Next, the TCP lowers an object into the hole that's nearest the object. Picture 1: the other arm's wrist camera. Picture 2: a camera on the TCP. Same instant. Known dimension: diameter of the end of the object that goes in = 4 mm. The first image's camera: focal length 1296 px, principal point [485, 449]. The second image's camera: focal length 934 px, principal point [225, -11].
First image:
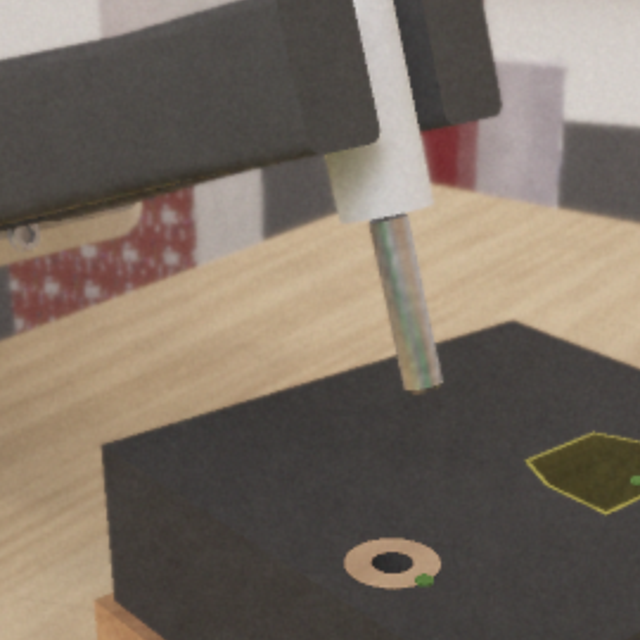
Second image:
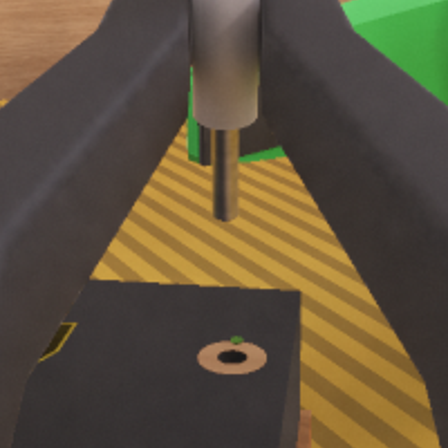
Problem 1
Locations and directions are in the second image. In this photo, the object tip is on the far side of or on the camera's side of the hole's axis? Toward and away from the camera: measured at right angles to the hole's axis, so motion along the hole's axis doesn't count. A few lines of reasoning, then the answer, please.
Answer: The second image: tip at [225, 216], hole at [232, 357]
The first image: tip at [424, 390], hole at [392, 562]
Let g be the gap along the axis, d the offset away from the second image's camera, and s the offset to the right in the second image
s ≈ -1.1 mm
In the second image it looks 19.9 mm out along the axis: 0.9 g + 0.44 d = 19.9
In the first image it looks 2.8 mm across the axis (right is positive): 0.76 d - 0.64 s = 2.8
Solving: g = 20.8 mm, d = 2.8 mm
Answer: far side

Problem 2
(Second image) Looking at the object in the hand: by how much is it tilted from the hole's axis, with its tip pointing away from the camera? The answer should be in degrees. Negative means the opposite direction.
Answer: 18

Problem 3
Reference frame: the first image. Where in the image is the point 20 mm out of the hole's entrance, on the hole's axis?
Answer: [396, 393]

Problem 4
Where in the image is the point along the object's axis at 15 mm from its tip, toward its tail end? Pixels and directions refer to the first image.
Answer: [393, 243]

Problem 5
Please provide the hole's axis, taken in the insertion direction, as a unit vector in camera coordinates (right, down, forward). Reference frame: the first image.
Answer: [-0.05, 0.90, 0.43]

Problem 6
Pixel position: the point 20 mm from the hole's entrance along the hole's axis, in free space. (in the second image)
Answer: [232, 228]

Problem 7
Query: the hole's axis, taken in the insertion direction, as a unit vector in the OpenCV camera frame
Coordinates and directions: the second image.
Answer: [0.00, 1.00, 0.09]

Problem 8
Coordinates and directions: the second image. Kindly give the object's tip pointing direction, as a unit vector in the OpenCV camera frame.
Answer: [0.00, 0.92, 0.38]

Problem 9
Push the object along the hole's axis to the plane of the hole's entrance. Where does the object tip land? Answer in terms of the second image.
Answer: [225, 348]

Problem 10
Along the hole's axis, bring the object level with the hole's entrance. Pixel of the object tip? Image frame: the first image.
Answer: [418, 568]

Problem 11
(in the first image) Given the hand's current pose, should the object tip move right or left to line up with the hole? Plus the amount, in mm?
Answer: 2.8 mm left
